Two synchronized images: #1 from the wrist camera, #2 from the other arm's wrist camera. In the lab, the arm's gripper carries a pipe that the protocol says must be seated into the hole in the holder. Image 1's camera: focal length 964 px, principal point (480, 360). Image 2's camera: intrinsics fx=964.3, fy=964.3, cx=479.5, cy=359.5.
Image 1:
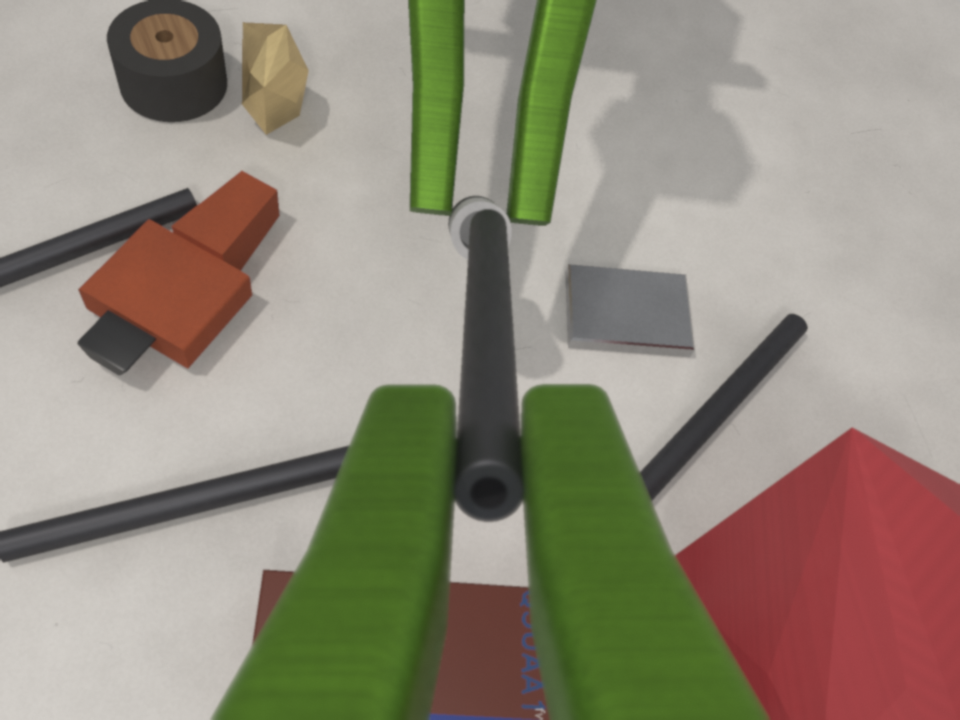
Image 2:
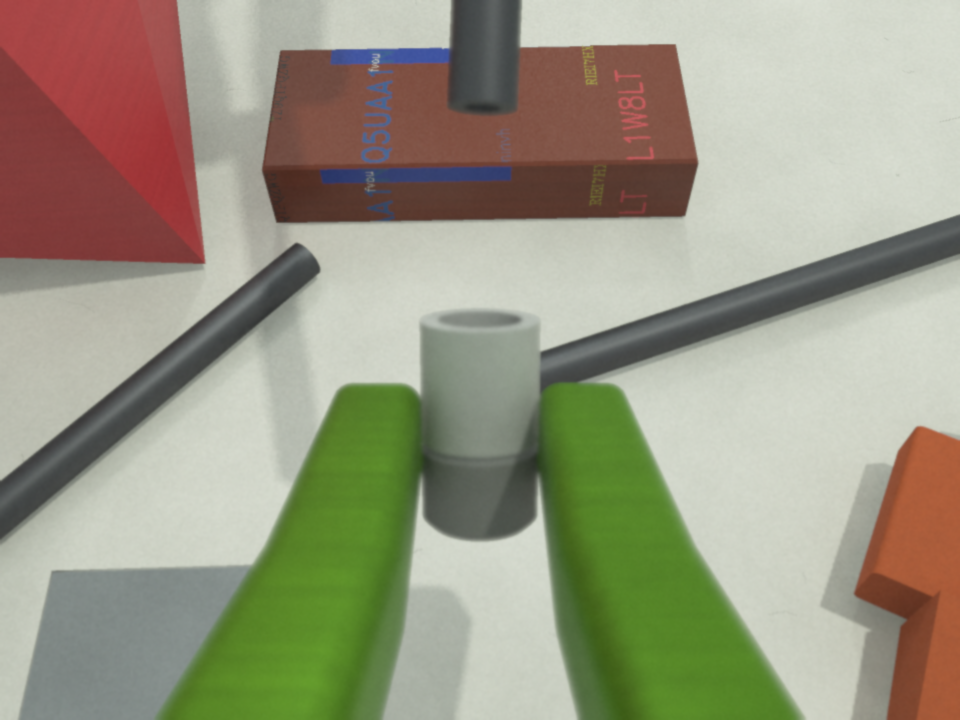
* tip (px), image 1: (488, 226)
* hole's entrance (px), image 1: (481, 232)
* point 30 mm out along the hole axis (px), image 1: (490, 247)
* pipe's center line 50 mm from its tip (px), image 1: (488, 319)
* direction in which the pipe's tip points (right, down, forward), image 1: [0.01, -0.40, 0.92]
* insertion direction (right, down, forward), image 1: [-0.05, -0.22, 0.97]
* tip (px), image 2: (482, 108)
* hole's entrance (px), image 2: (479, 319)
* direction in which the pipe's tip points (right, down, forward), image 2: [-0.04, 1.00, 0.05]
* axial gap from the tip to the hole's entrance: 23 mm
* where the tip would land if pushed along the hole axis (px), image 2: (482, 325)
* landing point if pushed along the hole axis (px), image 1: (481, 217)

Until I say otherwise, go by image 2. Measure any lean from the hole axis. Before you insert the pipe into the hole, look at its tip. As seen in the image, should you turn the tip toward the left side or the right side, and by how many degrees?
The right side, 2 degrees

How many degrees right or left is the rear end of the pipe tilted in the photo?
2° right.

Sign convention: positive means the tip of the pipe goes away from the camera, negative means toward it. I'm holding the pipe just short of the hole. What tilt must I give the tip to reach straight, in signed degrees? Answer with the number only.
11

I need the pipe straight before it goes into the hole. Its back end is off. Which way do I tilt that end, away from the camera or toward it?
Toward the camera.

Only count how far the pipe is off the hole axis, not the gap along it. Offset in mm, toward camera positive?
3 mm

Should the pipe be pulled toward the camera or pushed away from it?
pushed

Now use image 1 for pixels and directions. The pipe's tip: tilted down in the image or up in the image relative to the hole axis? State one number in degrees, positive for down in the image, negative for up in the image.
-11

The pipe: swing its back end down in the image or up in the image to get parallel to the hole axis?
up
